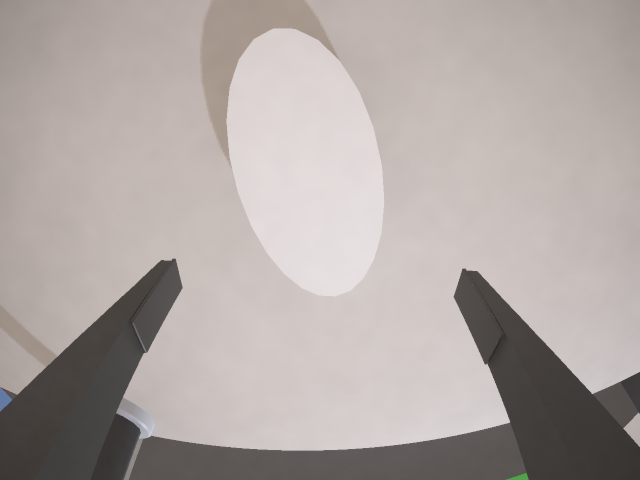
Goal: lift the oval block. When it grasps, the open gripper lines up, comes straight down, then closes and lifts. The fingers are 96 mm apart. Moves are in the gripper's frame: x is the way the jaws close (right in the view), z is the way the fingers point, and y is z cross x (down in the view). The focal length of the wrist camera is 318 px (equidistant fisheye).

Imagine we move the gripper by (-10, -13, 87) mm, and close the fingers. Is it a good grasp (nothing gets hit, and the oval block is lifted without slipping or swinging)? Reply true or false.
true

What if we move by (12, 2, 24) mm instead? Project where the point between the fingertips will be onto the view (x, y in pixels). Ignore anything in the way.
(350, 248)

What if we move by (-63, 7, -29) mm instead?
(112, 341)
